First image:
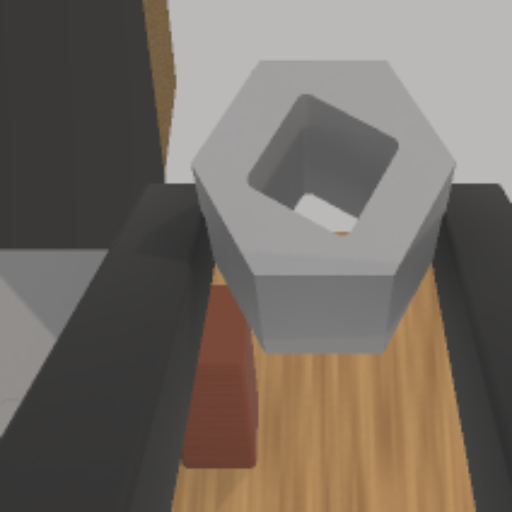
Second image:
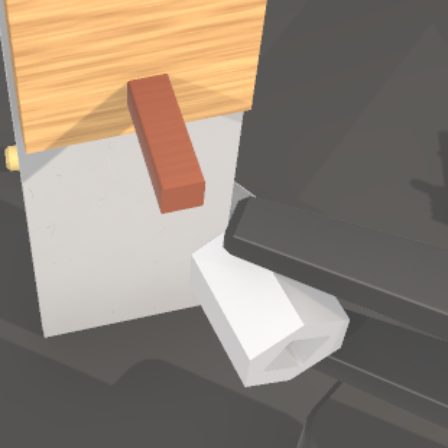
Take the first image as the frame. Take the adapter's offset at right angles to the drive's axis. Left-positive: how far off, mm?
-13.2 mm

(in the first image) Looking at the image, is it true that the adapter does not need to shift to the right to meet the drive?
Yes

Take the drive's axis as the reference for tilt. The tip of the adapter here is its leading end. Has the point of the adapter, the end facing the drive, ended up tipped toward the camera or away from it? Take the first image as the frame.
Away from it

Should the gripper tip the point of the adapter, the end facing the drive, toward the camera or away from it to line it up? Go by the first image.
Toward the camera

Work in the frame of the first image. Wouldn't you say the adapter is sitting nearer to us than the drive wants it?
Yes

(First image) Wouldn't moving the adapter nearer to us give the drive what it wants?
No

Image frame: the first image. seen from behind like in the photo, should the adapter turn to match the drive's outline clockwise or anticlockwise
anticlockwise
